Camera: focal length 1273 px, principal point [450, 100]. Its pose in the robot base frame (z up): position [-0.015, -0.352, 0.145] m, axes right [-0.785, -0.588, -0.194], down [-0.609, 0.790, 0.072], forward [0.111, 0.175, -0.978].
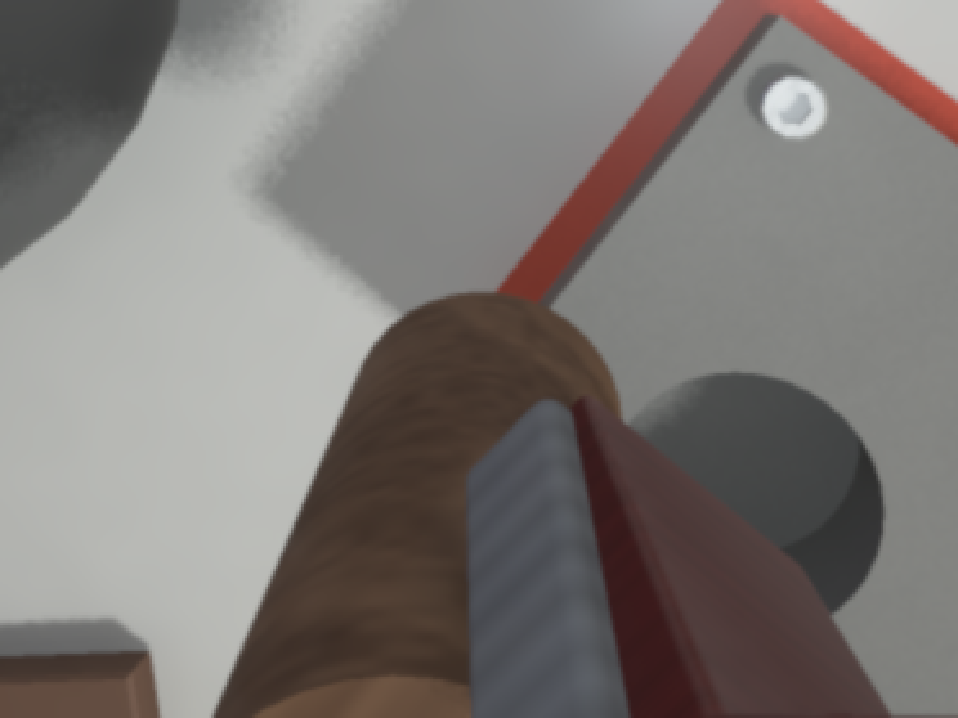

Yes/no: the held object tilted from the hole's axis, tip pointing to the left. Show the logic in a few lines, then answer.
Tip at [484, 423]
30 mm back along its center line: [450, 660]
If it were straight, that would be at [388, 607]
The difference has a component of 69.1 px to the right
At about 19.09 px/mm, that's 69.1 / 19.09 = 3.6 mm
Its back end leans asin(3.6 / 30) = 7° that way, so its tip points to the left
So: Yes
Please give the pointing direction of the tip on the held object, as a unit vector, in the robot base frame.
[0.14, -0.01, -0.99]
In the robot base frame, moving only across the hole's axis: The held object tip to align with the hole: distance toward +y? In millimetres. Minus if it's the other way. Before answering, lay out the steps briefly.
Move to the right ≈ 21.3 mm, along [-0.88, -0.47, 0.00]
Move away from the viewer ≈ 9.4 mm, along [-0.47, 0.88, 0.00]
y: 21.3 × -0.47 + 9.4 × 0.88 = -1.7 mm
So: -1.7
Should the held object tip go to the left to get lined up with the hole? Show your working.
Tip at [484, 423], hole at [741, 506]
Gap along the axis ≈ 19.4 mm
Pushed straight in, it lands at [520, 354]
Its miss has a component of 243.2 px to the left
Scale that way ≈ 11.43 px/mm
Offset = 243.2 / 11.43 = 21.3 mm
So: No
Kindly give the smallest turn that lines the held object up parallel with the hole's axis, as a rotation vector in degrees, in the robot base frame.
[0, 8, 0]
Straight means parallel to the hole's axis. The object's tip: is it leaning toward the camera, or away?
toward
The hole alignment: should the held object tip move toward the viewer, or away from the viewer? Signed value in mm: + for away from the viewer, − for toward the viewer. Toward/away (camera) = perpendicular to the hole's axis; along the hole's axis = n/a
9.4
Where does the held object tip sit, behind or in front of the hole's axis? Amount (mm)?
In front, 9.4 mm
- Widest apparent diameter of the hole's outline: 284 px
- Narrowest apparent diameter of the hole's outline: 261 px
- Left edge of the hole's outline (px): [605, 476]
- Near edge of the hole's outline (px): [765, 375]
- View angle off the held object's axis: 24°
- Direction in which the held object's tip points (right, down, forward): [0.09, -0.16, 0.98]
